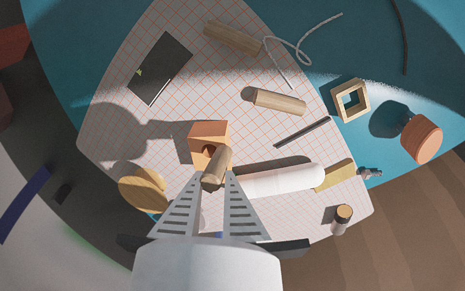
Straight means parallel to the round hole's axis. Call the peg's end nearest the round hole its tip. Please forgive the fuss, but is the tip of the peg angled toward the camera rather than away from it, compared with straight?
No
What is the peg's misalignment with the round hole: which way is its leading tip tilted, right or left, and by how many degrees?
Right, 8.3 degrees
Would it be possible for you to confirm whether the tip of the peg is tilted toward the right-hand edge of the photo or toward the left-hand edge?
It is tilted toward the right-hand edge.
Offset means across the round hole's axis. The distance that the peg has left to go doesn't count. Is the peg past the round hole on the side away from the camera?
No
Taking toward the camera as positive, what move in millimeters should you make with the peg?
-5 mm
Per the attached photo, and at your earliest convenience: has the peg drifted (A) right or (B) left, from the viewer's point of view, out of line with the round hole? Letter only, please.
A
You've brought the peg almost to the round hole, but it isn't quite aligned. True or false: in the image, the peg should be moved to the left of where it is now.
True
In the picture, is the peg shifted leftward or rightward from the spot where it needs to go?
It's shifted rightward.
